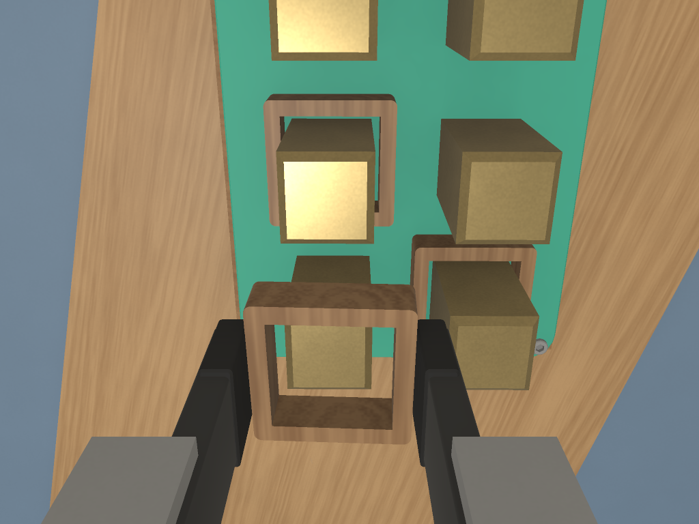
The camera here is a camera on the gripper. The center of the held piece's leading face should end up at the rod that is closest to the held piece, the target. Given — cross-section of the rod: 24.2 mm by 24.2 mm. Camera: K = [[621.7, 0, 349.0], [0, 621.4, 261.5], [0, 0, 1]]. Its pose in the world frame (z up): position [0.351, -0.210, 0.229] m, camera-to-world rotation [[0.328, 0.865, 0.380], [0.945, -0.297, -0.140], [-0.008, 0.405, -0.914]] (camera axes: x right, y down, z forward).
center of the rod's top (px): [328, 357]
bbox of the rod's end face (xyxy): [290, 325, 365, 387]
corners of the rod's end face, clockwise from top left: [290, 325], [365, 325], [364, 387], [293, 387]
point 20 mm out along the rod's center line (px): [325, 401]
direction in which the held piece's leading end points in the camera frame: [0.05, -0.45, 0.89]
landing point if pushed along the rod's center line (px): [336, 320]
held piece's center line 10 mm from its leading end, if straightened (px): [333, 372]
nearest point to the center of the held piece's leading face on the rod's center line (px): [326, 388]

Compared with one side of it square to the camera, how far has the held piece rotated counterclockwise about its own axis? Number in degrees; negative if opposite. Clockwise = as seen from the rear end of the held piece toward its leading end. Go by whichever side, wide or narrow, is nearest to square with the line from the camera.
+6

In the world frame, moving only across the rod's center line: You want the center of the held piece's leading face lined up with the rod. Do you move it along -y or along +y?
-y

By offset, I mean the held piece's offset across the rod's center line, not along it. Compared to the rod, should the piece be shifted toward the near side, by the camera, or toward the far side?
Toward the far side, 12 mm.

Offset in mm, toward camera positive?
12 mm

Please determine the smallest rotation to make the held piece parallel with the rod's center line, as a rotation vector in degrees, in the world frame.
[-3, -2, 0]

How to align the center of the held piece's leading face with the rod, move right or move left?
left

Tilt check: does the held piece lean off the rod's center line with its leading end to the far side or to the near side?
near side

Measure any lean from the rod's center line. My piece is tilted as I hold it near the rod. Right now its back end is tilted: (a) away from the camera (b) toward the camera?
a

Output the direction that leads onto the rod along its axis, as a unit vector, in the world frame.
[0.00, 0.00, -1.00]

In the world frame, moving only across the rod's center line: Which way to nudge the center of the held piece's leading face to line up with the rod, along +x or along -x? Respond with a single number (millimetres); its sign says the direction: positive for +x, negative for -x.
+10

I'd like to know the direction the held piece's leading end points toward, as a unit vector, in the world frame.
[-0.04, 0.05, -1.00]
